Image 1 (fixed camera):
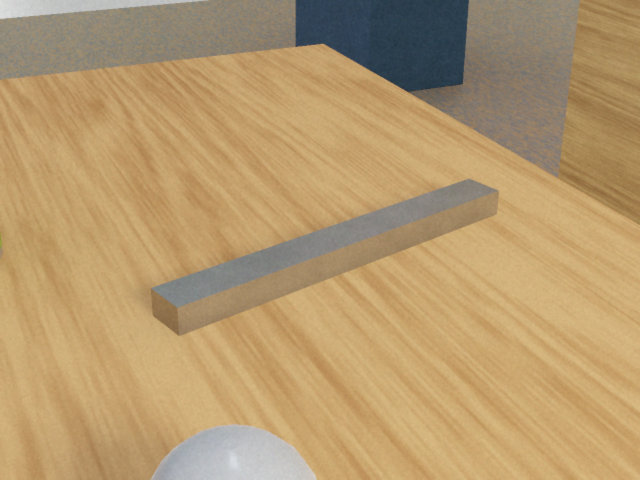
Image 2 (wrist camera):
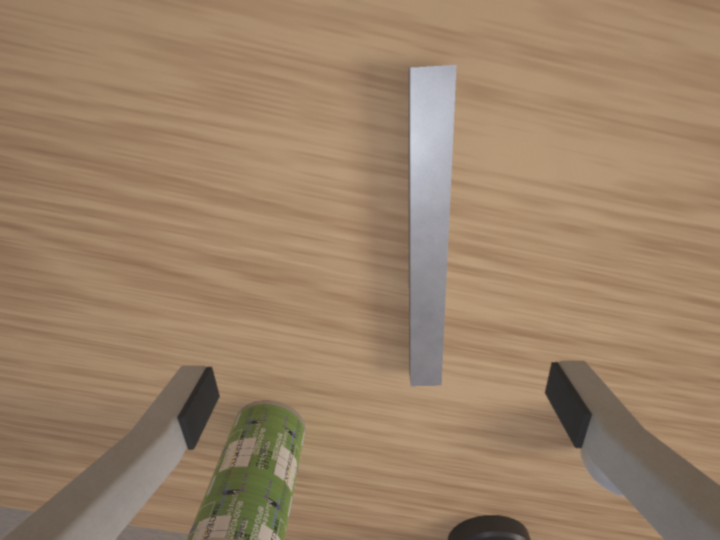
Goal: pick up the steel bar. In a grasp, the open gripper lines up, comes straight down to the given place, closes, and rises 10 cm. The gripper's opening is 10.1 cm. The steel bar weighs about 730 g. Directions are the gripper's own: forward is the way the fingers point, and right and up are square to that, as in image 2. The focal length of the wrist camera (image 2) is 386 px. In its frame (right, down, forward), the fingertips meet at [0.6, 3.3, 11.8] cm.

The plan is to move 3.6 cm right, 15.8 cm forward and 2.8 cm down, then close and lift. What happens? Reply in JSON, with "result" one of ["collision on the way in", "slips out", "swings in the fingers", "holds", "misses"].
{"result": "holds"}

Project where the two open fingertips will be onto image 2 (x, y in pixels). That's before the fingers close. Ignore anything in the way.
[355, 254] and [501, 251]

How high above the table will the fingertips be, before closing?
1.0 cm

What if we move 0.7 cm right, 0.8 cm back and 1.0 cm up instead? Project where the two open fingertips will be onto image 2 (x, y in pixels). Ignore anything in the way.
[223, 373] and [591, 368]

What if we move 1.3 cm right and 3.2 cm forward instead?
[279, 322] and [548, 318]

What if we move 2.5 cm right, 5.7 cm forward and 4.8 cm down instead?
[328, 374] and [536, 372]

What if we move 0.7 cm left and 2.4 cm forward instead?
[222, 334] and [499, 330]

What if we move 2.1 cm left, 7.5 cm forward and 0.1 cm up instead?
[229, 272] and [438, 267]

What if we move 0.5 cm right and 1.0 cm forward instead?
[243, 359] and [551, 355]

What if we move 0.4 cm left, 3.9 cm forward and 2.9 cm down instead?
[253, 368] and [488, 365]

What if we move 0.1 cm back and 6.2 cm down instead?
[249, 507] and [518, 508]
